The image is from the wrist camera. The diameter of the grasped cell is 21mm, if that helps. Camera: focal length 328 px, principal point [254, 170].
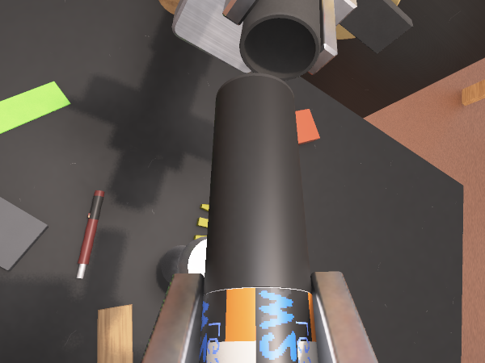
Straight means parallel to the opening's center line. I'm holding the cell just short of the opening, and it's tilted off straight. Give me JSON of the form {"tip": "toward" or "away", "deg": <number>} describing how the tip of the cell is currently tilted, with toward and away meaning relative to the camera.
{"tip": "toward", "deg": 2}

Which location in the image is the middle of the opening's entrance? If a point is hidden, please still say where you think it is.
[279, 50]

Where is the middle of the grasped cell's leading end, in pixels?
[255, 101]

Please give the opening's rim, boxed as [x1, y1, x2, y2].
[243, 17, 315, 78]

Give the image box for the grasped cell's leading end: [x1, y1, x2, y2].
[216, 71, 293, 124]

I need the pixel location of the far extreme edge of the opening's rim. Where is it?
[275, 78]

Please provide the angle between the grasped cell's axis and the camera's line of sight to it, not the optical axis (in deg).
49 degrees

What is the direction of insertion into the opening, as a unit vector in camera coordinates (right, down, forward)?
[0.09, -0.85, 0.53]

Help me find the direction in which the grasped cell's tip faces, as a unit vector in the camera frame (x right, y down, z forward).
[-0.01, -0.87, 0.49]

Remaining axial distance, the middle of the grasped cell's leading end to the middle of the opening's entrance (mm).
20 mm

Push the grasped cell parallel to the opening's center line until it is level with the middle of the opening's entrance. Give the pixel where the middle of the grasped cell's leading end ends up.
[260, 51]
